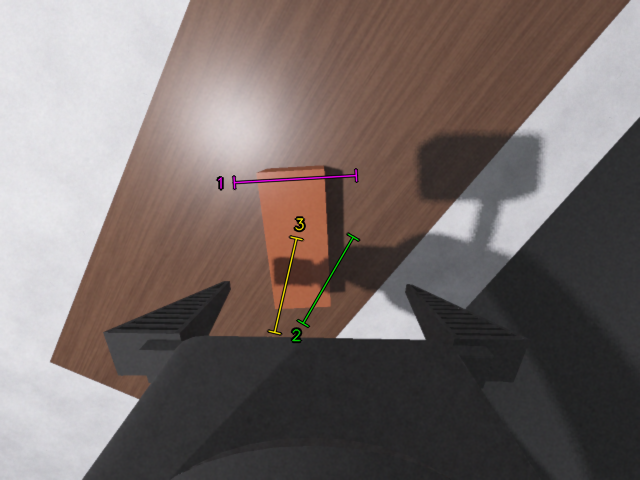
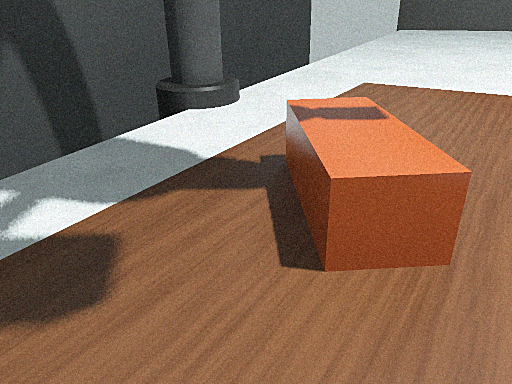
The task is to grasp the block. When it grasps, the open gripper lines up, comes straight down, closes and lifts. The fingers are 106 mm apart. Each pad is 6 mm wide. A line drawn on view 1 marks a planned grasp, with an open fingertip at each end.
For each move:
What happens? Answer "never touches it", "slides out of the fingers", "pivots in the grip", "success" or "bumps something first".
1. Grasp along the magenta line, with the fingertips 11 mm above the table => success
